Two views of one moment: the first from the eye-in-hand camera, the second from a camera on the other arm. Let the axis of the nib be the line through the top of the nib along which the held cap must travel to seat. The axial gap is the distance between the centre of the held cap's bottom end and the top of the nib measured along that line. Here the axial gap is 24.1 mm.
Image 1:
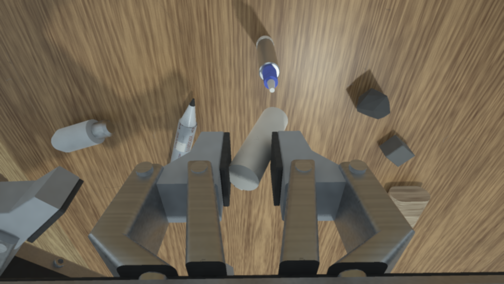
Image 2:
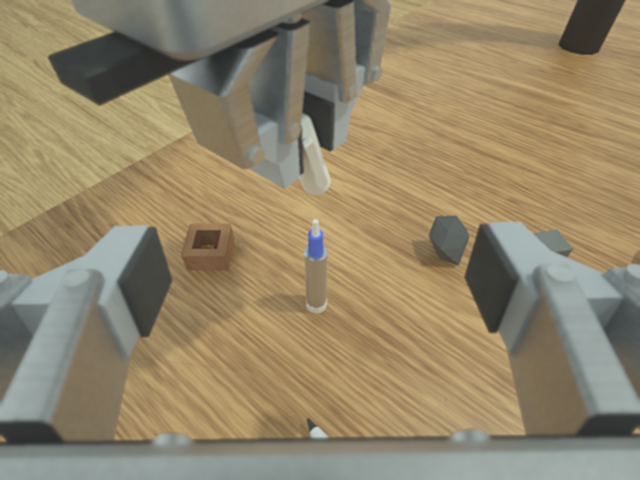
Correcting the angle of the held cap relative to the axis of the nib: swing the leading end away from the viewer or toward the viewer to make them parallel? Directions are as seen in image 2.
toward

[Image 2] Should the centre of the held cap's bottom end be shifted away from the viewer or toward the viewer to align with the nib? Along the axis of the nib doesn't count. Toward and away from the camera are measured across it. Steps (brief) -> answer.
Image 2: leading end at [316, 182], nib at [315, 221]
Image 1: leading end at [274, 118], nib at [272, 90]
Let g be the gap along the axis, d the offset away from image 2's camera, and s the offset to the right in image 2
s ≈ 0.7 mm
In image 2 it looks 15.8 mm out along the axis: 0.69 g + 0.72 d = 15.8
In image 1 it looks 11.9 mm out along the axis: 0.45 g - 0.43 d + 0.78 s = 11.9
Solving: g = 24.1 mm, d = -1.2 mm
Answer: away
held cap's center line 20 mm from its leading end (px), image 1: [259, 147]
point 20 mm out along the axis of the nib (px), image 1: [275, 111]
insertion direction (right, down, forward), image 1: [-0.01, -0.61, 0.79]
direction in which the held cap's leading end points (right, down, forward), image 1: [0.36, -0.60, 0.72]
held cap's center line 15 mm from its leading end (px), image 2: [308, 162]
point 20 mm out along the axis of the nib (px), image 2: [315, 188]
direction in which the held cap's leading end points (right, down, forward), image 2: [0.20, 0.37, 0.91]
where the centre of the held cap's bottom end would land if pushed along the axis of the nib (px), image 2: [317, 223]
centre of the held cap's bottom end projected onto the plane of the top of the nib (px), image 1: [271, 92]

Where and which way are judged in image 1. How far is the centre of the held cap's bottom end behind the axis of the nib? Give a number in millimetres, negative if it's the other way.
+1.2

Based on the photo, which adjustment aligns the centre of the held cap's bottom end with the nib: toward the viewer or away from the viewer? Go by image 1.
toward
